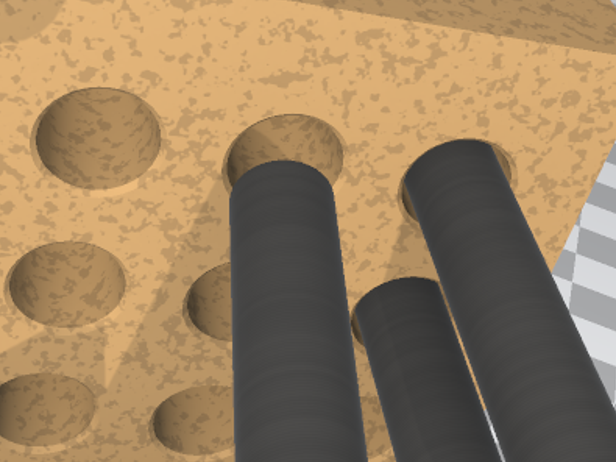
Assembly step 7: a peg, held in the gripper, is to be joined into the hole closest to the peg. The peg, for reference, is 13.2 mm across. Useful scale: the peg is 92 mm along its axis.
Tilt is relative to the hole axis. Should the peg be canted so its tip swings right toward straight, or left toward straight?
Left

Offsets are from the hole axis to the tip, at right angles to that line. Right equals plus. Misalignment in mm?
-1.5 mm

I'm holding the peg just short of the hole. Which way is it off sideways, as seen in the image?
Left.

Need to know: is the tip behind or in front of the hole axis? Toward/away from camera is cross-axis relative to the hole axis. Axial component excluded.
in front
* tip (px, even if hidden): (281, 195)
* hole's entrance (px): (286, 167)
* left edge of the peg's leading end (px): (240, 203)
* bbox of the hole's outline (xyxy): [227, 118, 344, 213]
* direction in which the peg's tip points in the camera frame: [-0.07, -0.60, 0.80]
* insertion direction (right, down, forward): [-0.17, -0.59, 0.79]
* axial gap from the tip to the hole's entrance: 7.1 mm
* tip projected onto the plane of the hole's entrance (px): (273, 162)
